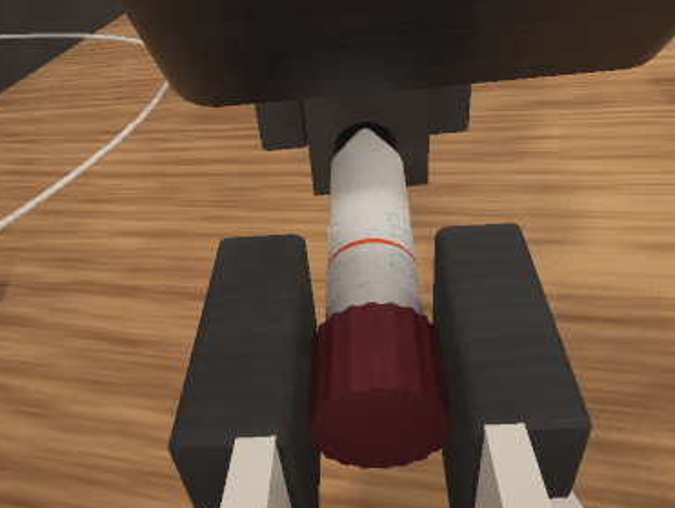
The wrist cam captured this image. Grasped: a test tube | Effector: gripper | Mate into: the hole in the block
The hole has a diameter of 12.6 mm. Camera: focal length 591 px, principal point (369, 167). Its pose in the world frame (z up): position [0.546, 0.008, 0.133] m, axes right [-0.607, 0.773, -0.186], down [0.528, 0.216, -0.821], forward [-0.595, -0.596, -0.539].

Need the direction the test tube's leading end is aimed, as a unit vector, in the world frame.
[-0.77, -0.64, 0.04]
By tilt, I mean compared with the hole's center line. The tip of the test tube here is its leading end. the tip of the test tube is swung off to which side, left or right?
right
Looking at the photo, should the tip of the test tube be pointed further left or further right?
It should be pointed further left.
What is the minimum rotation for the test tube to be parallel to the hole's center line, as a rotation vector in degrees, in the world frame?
[-1, 1, 5]
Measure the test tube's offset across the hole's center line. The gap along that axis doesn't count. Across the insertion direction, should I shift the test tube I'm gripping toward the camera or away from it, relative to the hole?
I should shift it away from the camera.
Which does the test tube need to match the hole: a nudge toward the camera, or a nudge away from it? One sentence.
It needs a nudge away from the camera.
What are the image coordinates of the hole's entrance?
(364, 149)
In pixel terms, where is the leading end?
(365, 135)
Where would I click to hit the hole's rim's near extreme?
(359, 123)
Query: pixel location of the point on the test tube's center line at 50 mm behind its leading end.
(377, 382)
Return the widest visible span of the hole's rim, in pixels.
63 px
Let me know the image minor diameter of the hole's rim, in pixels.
52 px
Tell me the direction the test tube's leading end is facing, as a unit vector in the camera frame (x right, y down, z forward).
[-0.03, -0.58, 0.81]
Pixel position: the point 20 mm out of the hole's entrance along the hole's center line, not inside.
(378, 213)
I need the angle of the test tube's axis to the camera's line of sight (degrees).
32 deg
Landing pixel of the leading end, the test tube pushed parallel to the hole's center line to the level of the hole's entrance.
(359, 109)
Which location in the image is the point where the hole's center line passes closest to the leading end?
(370, 176)
